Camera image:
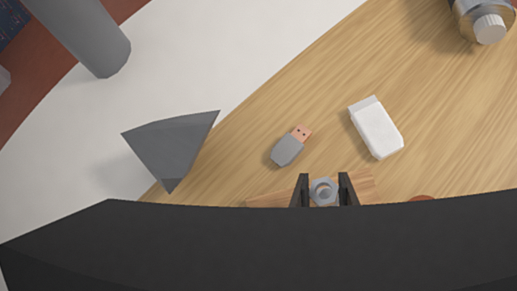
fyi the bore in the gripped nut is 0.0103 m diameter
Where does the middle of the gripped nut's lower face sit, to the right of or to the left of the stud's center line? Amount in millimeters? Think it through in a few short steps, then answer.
Leading end at [324, 193], stud at [326, 195]
Gap along the axis ≈ 6.2 mm
Pushed straight on, it lands at [324, 195]
Its miss has a component of 2.0 px to the left
Scale that way ≈ 1.6 px/mm
Offset = 2.0 / 1.6 = 1.2 mm
=> Left, 1.2 mm
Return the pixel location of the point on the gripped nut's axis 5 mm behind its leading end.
[323, 192]
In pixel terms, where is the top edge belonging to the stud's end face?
[326, 187]
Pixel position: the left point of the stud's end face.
[319, 195]
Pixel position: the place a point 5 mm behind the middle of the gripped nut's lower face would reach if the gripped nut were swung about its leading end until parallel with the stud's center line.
[324, 192]
